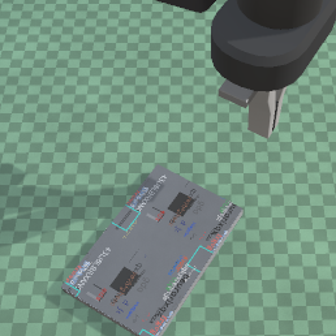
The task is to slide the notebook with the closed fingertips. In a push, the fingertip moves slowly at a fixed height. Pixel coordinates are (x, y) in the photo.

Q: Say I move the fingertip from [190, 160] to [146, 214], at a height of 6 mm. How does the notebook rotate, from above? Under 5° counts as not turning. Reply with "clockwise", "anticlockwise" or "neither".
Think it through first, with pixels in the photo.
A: In the photo, it goes mostly down.
The center of mass is at [156, 249].
The push's line passes left of the center of mass.
Pushing down, left of the center of mass, turns it counterclockwise.
Answer: anticlockwise
